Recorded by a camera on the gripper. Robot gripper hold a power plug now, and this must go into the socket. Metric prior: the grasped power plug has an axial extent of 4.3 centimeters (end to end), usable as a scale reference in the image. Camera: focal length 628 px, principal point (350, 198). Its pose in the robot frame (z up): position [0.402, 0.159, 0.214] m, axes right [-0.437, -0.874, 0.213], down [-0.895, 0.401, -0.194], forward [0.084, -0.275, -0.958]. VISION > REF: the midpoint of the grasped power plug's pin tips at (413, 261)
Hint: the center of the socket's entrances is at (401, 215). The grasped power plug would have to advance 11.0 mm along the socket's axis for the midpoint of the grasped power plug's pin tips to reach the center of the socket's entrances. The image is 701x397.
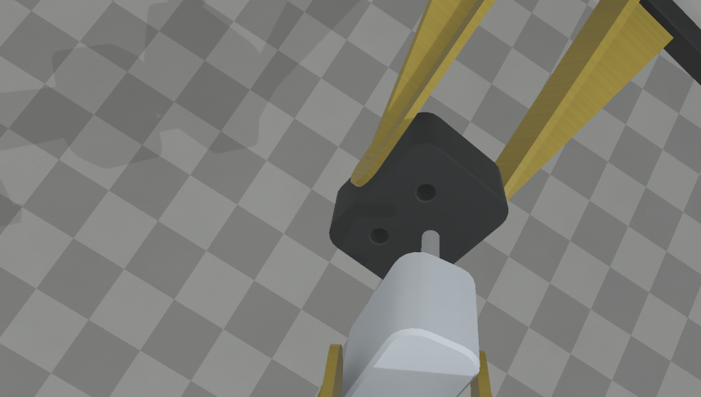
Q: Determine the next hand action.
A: Roll the power plug 14.0 degrees clockwise, as seen from its tail end. Move the power plug 3.3 mm left and 6.9 mm toward the camera. Then slide it straight in.
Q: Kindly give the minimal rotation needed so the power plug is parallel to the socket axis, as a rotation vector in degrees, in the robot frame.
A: [2, 0, 1]
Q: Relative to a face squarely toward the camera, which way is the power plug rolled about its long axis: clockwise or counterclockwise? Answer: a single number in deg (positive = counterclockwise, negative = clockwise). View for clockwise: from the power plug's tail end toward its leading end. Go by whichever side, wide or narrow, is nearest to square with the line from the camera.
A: -24.9
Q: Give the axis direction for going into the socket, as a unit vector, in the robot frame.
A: [0.51, -0.53, -0.68]
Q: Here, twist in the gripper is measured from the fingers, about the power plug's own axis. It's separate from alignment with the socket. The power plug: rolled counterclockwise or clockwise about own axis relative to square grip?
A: Clockwise
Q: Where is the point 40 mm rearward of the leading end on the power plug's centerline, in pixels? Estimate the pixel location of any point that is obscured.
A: (404, 382)
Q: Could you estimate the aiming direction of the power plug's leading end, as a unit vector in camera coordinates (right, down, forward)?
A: [0.13, -0.54, 0.83]
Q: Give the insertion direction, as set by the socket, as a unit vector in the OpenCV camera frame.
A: [0.09, -0.53, 0.84]
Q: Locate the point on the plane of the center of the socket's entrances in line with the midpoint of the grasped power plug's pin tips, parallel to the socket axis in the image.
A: (413, 236)
